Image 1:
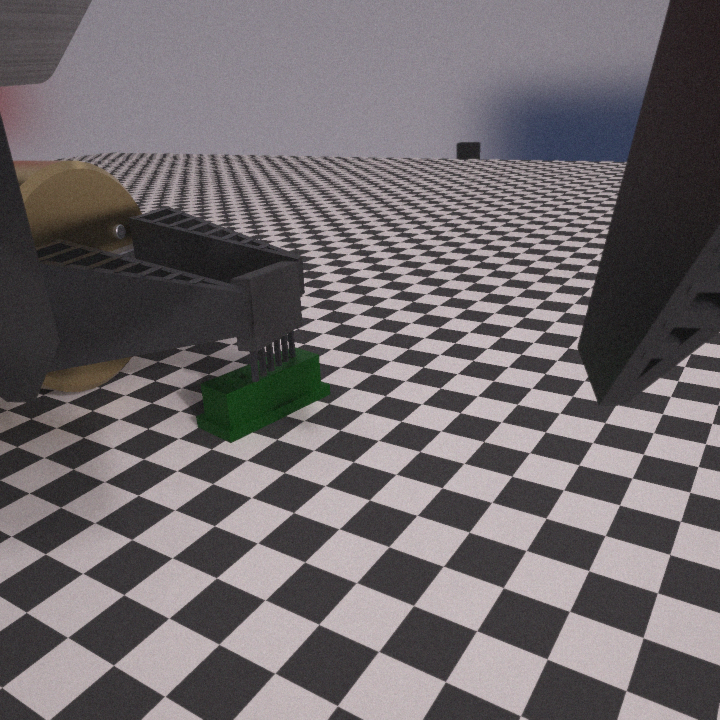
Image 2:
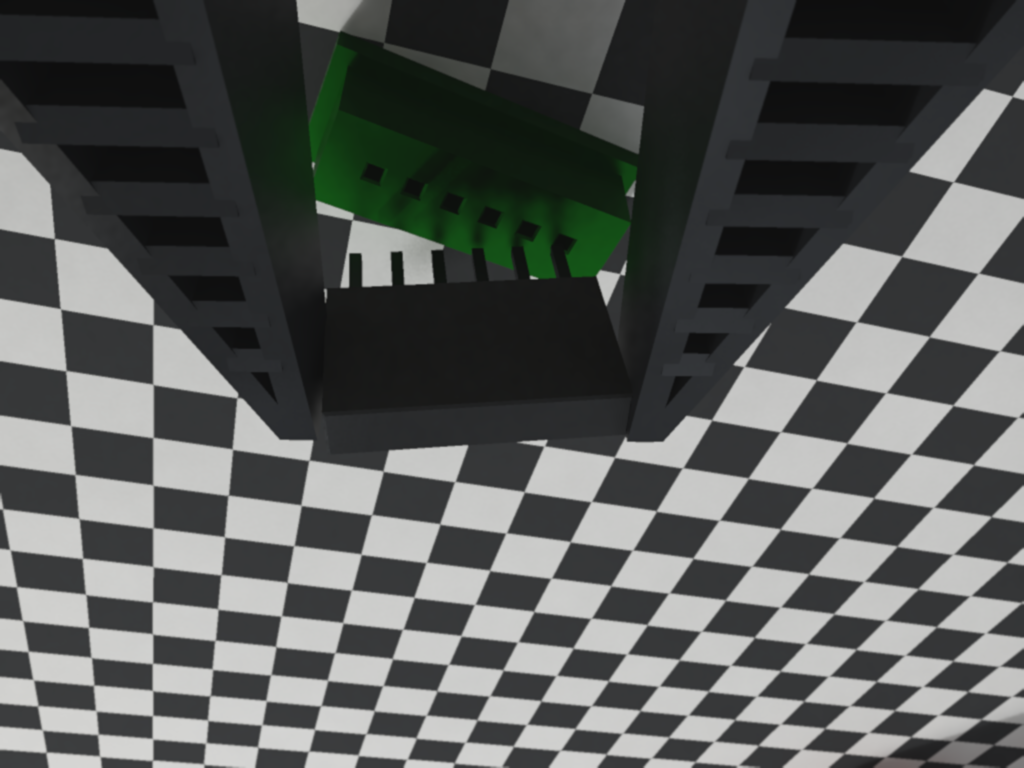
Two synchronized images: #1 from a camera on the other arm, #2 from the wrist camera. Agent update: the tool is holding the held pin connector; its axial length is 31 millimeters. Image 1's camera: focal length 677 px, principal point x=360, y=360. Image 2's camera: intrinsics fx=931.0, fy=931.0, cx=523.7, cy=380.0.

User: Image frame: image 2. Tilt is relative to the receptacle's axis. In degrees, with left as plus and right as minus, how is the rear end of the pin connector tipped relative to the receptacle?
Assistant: -5°

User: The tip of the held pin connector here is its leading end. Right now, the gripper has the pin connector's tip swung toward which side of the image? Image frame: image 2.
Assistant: Left

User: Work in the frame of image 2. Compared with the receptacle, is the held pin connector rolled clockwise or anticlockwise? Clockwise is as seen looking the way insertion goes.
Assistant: Anticlockwise

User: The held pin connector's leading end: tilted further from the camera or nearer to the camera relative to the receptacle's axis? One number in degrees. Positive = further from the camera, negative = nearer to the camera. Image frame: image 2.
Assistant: +2

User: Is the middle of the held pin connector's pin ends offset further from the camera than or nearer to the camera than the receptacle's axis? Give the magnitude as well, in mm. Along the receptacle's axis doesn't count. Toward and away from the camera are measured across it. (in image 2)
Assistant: Further, 5.6 mm

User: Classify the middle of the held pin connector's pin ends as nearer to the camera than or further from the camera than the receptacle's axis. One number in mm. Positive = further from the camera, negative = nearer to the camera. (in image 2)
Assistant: +5.6

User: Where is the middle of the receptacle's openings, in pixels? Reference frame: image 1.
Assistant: x=262, y=368

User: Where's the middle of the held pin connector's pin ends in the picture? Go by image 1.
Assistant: x=275, y=368

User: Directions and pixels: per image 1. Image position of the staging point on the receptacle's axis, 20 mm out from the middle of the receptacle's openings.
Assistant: x=255, y=308

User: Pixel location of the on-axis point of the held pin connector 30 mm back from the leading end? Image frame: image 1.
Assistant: x=266, y=272

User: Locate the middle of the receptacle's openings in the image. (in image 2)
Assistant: x=472, y=210

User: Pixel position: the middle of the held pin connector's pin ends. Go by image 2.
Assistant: x=457, y=253

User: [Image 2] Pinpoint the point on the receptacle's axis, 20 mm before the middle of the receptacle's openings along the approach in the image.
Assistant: x=471, y=316

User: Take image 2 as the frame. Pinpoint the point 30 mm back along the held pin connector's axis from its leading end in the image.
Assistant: x=480, y=420

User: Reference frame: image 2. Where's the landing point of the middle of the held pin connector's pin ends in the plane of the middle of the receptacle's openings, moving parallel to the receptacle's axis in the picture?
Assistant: x=457, y=247

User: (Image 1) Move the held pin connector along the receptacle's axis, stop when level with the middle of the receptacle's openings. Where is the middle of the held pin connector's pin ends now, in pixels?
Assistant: x=275, y=372

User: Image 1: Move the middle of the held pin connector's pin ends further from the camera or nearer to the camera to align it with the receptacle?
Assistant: Further

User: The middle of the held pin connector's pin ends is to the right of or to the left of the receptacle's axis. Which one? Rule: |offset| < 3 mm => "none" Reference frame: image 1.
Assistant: Right

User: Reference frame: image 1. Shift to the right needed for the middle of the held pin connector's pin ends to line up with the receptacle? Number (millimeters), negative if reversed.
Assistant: -4.0
